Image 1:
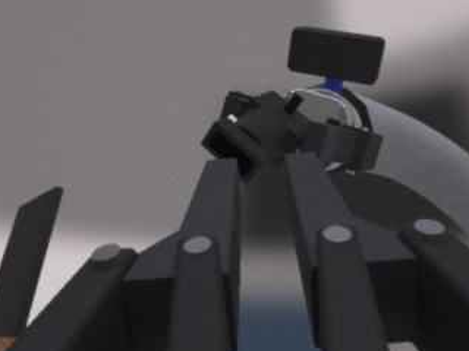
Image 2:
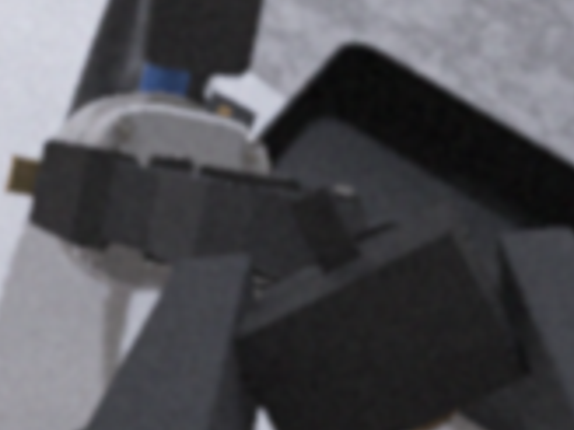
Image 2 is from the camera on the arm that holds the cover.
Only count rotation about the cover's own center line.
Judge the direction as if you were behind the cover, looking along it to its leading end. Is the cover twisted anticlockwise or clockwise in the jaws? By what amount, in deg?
Anticlockwise, 23°
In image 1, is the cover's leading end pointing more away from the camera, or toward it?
Toward
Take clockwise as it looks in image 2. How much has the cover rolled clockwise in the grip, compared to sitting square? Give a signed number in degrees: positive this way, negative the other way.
-23
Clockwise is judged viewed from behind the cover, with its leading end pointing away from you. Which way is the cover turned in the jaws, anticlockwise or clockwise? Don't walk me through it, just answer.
Anticlockwise
